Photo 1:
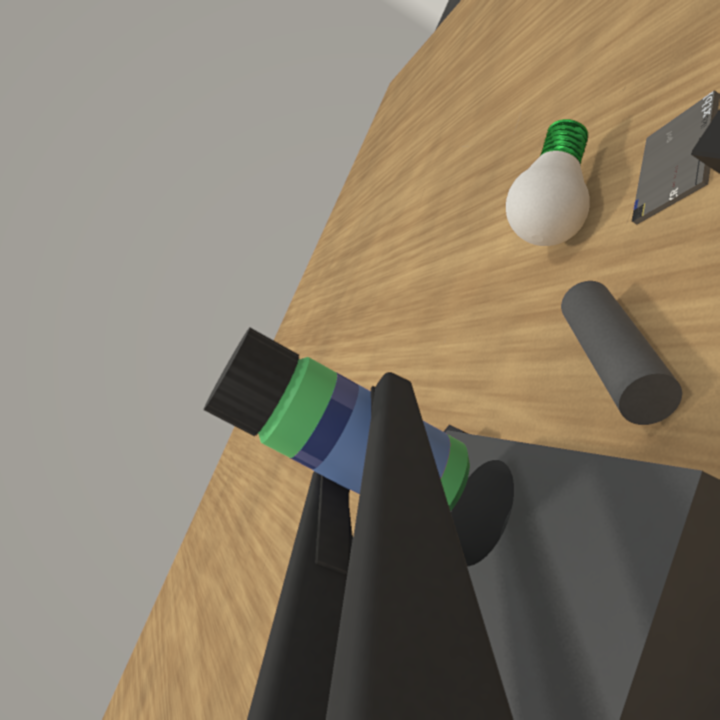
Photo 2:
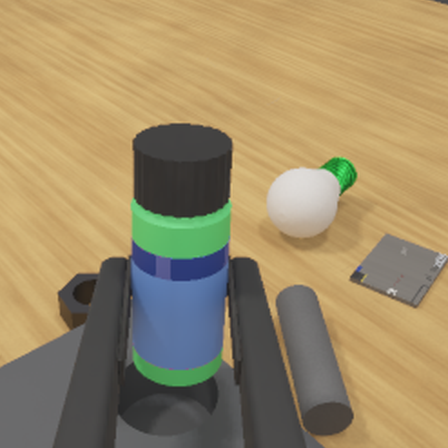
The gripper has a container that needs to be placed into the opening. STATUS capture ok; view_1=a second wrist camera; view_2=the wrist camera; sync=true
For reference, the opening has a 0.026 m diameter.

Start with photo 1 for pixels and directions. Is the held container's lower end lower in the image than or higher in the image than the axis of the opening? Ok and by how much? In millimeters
2.3 mm higher

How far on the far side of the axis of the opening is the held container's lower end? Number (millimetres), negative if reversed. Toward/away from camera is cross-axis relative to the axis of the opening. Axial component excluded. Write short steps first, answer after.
Photo 1: leading end at (447, 487), opening at (479, 511)
Photo 2: leading end at (177, 361), opening at (165, 392)
Let g be the gap along the axis, d the offset away from photo 1's camera, and s the offset downward in photo 1
s ≈ -2.3 mm
In photo 1 it looks 8.4 mm out along the axis: 0.87 g + 0.5 d = 8.4
In photo 2 it looks 3.0 mm across the axis (right is positive): -0.58 d - 0.82 s = 3.0
Solving: g = 10.8 mm, d = -1.9 mm
Answer: -1.9

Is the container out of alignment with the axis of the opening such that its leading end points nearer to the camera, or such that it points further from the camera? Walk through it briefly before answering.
Leading end at (447, 487)
50 mm back along its center line: (253, 382)
If it were straight, that would be at (247, 398)
The difference has a component of 2.4 px further from the camera
At about 0.73 px/mm, that's 2.4 / 0.73 = 3.3 mm
Its tail end leans asin(3.3 / 50) = 4° that way, so its leading end points nearer to the camera
Answer: nearer

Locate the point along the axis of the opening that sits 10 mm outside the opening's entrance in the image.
(443, 496)

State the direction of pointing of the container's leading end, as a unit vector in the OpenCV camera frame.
[0.85, 0.48, 0.20]

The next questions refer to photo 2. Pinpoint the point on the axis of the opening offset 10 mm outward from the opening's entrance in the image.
(165, 363)

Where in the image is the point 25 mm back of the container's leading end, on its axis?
(179, 273)

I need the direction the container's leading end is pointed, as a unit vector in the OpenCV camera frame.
[-0.02, 0.89, 0.46]

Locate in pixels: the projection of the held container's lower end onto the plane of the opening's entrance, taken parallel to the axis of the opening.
(177, 392)

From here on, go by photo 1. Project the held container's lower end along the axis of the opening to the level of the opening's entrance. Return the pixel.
(486, 504)
